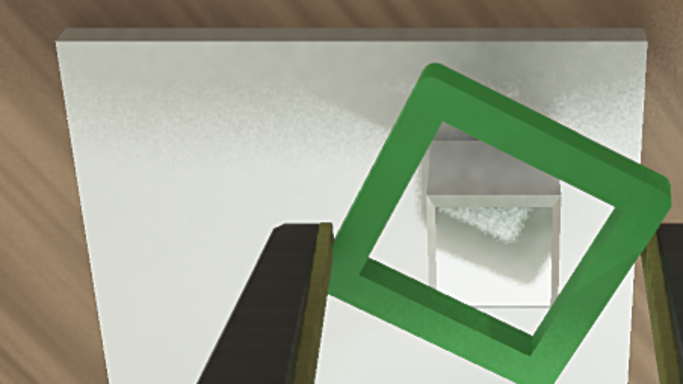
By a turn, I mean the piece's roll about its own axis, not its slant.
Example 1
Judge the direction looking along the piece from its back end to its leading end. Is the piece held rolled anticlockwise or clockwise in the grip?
Clockwise

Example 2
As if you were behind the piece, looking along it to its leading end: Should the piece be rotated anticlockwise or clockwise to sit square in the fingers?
Anticlockwise

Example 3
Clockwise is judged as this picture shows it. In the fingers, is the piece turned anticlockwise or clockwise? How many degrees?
27° clockwise
